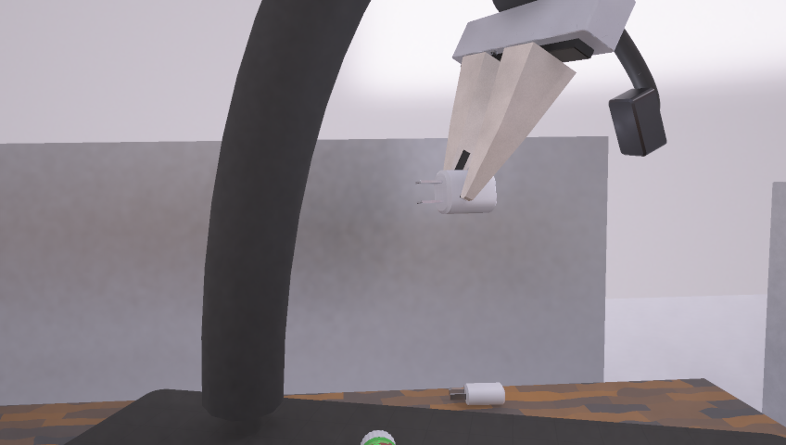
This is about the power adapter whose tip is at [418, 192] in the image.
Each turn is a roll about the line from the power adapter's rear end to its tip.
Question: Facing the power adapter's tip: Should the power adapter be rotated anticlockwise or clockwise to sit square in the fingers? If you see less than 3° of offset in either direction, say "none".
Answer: Clockwise
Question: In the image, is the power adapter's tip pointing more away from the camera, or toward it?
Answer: Toward
